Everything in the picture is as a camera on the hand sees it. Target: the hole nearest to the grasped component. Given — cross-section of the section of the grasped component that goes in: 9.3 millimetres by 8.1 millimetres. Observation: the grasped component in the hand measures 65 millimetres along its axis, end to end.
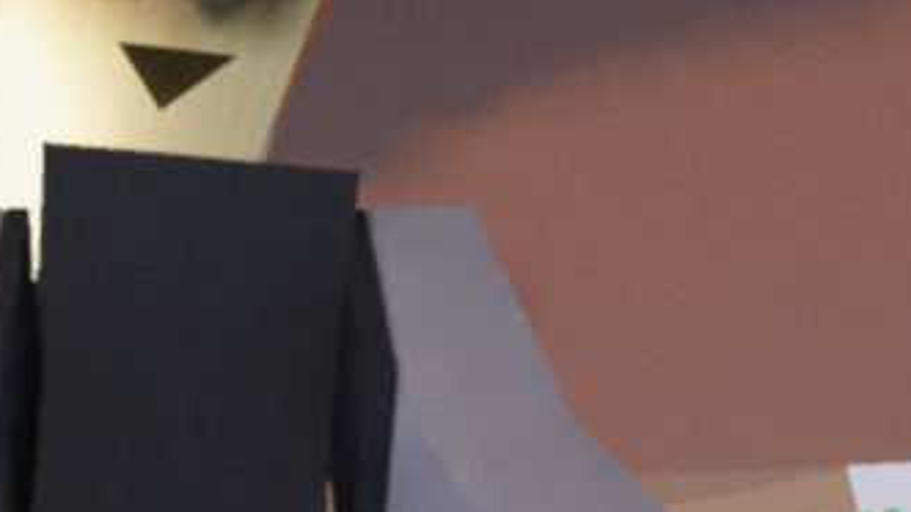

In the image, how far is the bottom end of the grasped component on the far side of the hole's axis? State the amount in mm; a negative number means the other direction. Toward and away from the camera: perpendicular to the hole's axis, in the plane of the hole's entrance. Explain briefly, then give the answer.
Tip at [189, 173], hole at [171, 70]
Gap along the axis ≈ 8.4 mm
Pushed straight in, it lands at [190, 93]
Its miss has a component of 22.5 px further from the camera
Scale that way ≈ 7.27 px/mm
Offset = 22.5 / 7.27 = 3.1 mm
Answer: 3.1

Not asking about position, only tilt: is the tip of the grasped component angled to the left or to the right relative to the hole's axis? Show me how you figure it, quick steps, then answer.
Tip at [189, 173]
20 mm back along its center line: [177, 385]
If it were straight, that would be at [187, 390]
The difference has a component of 10.0 px to the left
At about 13.17 px/mm, that's 10.0 / 13.17 = 0.8 mm
Its back end leans asin(0.8 / 20) = 2° that way, so its tip points to the right
Answer: right

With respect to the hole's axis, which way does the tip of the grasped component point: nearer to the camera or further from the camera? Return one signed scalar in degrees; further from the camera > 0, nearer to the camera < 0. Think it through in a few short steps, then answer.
If it were straight, the grasped component would be seen about 56° from end-on
It's seen about 53° from end-on
Its back end leans 56 - 53 = 3° nearer to the camera, so its tip points further from the camera
Answer: 3

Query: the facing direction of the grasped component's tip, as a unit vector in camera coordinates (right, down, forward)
[0.06, -0.83, 0.56]

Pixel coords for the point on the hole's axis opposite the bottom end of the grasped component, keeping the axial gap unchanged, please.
[170, 152]
